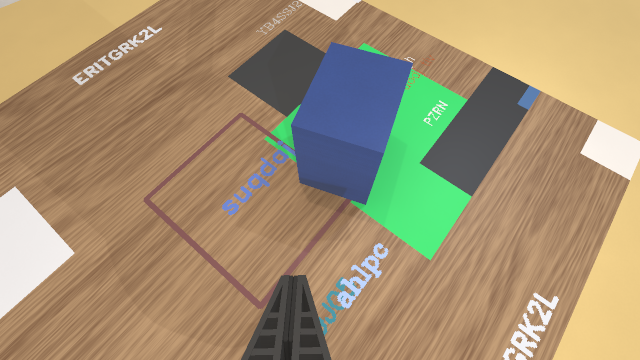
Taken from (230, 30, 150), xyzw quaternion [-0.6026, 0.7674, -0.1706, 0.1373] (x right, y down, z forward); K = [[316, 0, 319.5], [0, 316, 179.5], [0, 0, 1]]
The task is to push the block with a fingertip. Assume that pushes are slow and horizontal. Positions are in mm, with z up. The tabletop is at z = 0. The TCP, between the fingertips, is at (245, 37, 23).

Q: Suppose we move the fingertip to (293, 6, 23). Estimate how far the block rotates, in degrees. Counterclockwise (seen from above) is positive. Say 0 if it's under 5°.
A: 0

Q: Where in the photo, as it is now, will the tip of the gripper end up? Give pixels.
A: (339, 165)

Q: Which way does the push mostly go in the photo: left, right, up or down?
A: up

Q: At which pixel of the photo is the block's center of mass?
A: (349, 129)

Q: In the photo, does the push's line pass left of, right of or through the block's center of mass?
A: Through it

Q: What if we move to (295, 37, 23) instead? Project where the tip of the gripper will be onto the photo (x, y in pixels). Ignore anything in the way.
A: (272, 176)

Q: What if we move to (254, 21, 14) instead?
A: (328, 262)
